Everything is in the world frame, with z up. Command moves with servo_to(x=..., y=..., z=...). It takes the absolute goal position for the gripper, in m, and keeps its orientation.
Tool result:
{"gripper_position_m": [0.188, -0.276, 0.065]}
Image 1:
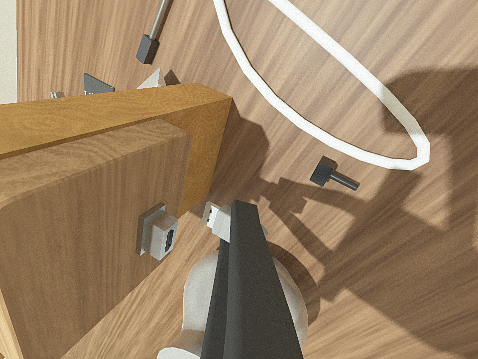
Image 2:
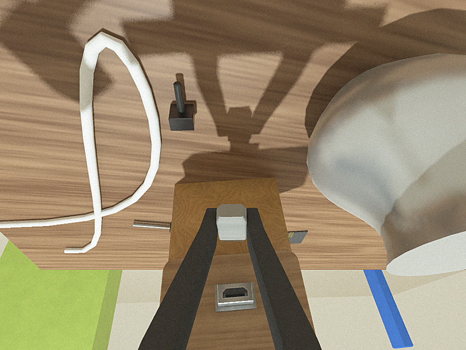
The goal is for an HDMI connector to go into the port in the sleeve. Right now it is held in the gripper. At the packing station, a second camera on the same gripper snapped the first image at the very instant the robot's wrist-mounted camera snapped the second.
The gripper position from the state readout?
[0.188, -0.276, 0.065]
